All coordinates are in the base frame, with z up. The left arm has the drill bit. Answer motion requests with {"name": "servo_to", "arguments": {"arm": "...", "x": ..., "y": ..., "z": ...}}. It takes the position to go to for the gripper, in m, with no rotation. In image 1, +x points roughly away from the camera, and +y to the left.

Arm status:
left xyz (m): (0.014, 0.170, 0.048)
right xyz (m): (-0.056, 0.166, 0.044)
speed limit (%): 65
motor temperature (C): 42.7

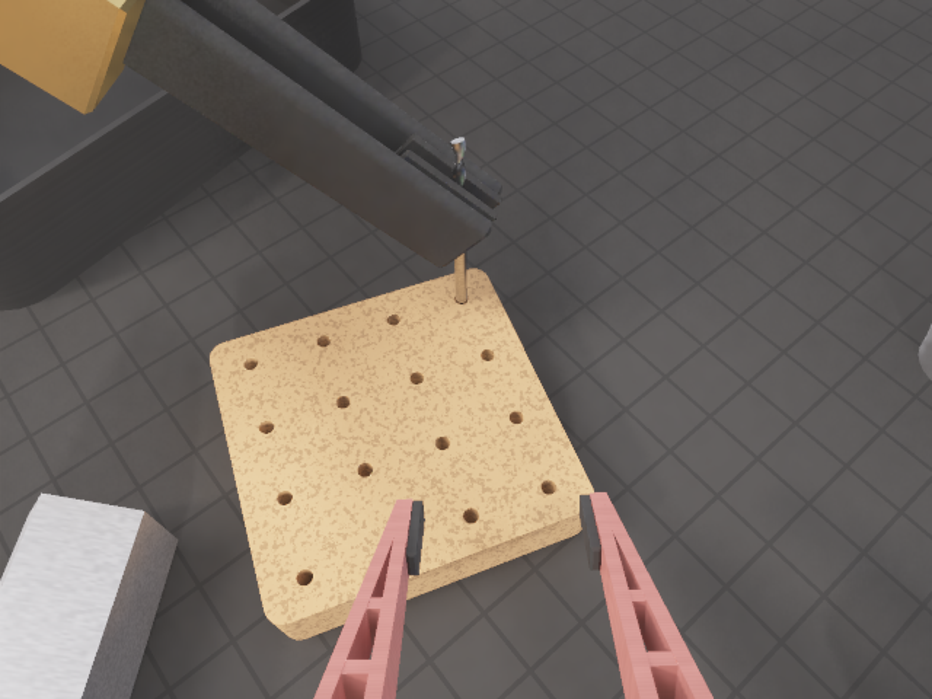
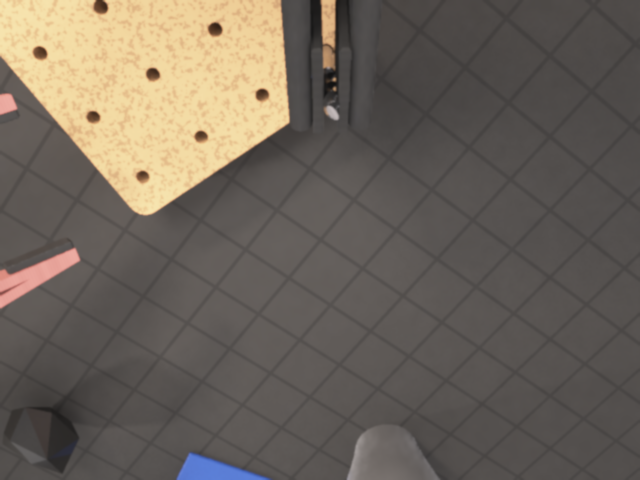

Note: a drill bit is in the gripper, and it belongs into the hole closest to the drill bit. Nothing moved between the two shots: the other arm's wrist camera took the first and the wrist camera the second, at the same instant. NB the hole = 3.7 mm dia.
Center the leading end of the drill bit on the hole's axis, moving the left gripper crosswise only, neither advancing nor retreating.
{"name": "servo_to", "arguments": {"arm": "left", "x": 0.014, "y": 0.170, "z": 0.048}}
